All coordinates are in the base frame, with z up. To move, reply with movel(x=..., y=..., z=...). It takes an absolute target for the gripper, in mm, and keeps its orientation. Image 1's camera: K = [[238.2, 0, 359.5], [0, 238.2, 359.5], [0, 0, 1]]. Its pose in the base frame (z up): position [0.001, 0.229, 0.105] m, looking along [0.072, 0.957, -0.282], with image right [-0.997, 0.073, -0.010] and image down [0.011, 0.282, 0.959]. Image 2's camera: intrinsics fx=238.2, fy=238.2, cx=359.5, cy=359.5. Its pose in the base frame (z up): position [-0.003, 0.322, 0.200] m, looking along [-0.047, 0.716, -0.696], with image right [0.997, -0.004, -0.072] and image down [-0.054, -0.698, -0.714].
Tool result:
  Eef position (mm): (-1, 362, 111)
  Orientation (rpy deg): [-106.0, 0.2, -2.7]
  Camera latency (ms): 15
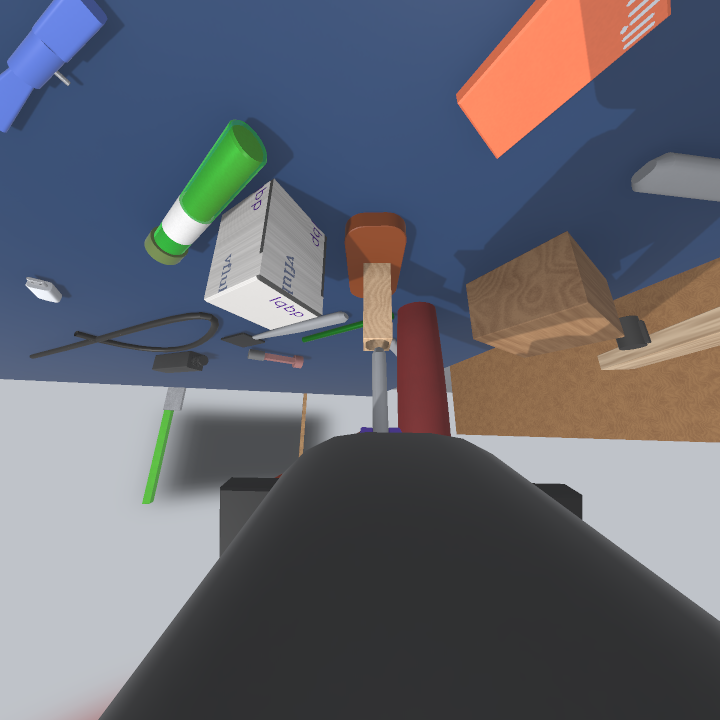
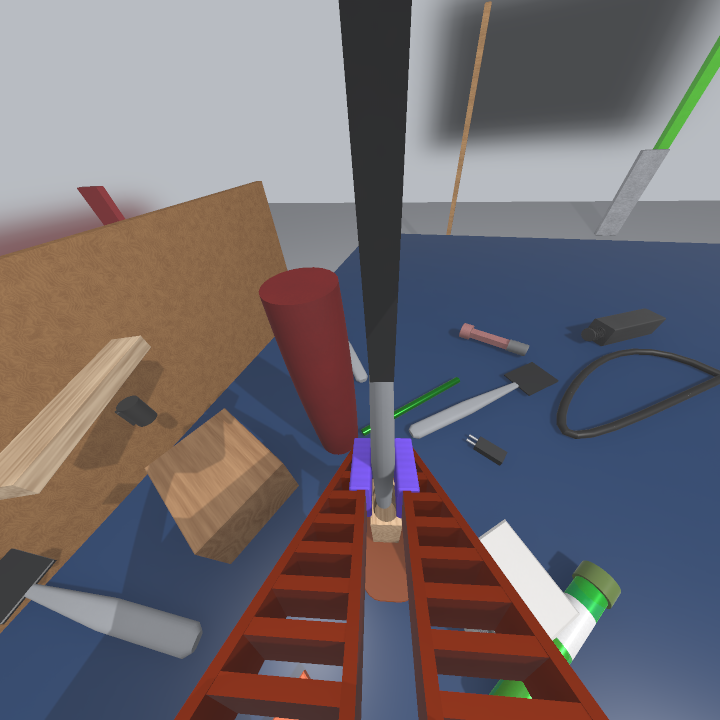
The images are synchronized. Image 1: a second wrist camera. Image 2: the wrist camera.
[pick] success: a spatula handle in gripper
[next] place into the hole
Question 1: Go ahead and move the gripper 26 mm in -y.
movel(x=-1, y=336, z=111)
